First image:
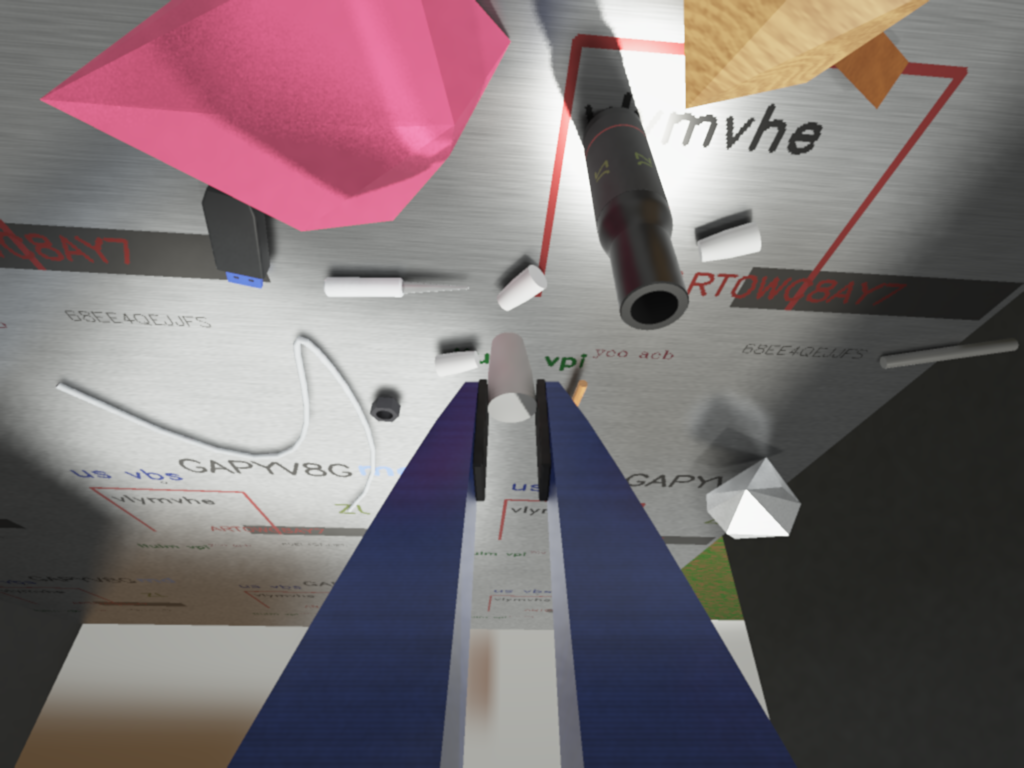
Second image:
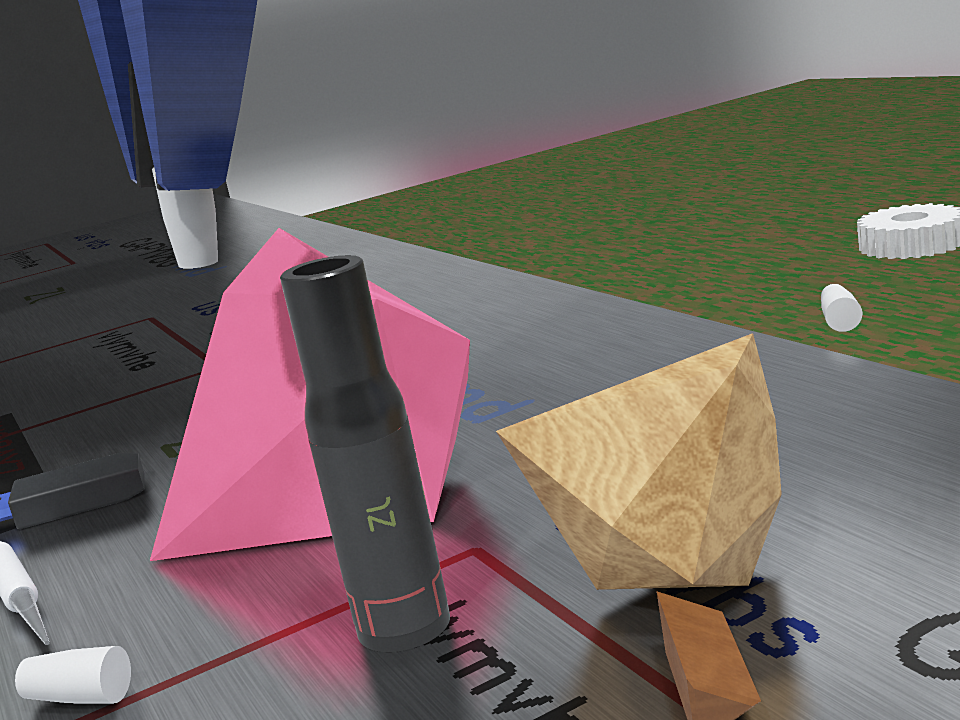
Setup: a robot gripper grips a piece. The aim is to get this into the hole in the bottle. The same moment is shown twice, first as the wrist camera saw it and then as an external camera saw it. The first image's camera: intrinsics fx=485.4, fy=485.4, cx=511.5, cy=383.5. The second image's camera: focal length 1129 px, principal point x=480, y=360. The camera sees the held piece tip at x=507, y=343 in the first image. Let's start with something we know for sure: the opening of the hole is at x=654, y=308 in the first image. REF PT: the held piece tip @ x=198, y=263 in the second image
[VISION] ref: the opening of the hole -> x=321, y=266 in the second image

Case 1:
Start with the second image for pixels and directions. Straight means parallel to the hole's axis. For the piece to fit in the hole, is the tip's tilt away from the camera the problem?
Yes
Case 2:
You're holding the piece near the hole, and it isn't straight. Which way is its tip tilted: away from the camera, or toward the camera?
away
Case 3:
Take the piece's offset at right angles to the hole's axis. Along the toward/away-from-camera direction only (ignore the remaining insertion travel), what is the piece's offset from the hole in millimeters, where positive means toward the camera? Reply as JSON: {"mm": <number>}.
{"mm": -30.9}
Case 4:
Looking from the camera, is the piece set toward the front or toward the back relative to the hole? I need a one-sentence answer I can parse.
It is set toward the back.
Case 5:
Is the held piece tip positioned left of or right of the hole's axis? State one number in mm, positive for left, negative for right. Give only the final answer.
25.2
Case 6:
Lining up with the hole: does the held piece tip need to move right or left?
right
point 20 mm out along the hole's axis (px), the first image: x=669, y=369
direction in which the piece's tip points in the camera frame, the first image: [-0.06, -0.77, 0.64]
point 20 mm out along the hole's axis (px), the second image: x=299, y=171
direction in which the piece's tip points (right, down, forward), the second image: [0.10, 0.94, 0.33]
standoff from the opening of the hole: 0.5 mm
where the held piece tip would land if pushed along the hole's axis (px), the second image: x=199, y=265
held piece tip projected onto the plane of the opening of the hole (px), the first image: x=507, y=342
